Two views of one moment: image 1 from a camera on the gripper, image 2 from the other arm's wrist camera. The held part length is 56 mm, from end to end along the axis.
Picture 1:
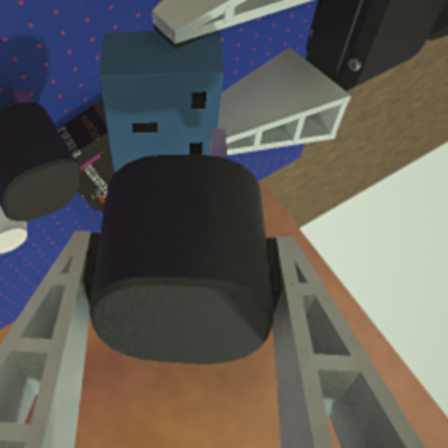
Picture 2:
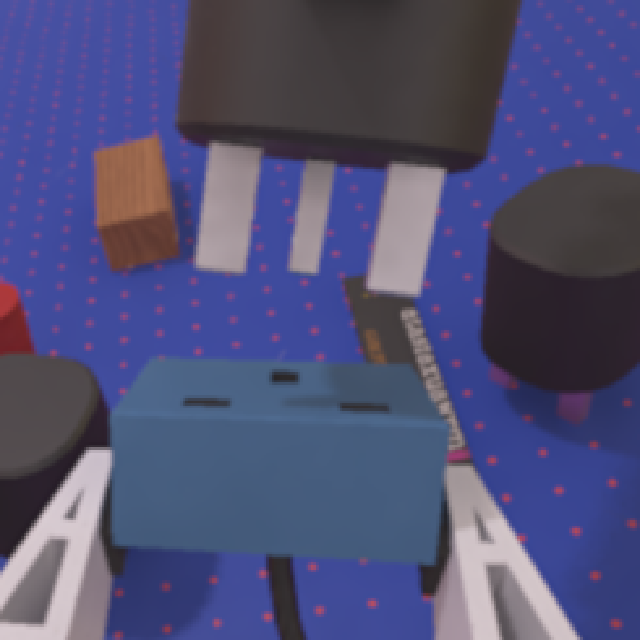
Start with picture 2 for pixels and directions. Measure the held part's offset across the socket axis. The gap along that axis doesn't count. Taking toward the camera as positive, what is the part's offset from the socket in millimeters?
4.6 mm
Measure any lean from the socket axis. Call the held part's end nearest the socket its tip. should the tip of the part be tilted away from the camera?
yes
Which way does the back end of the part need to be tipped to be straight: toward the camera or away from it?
The back end needs to be tipped toward the camera.
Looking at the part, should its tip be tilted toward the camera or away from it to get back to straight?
away
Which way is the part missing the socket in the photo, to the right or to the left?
It's missing it to the right.
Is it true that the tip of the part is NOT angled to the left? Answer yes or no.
no
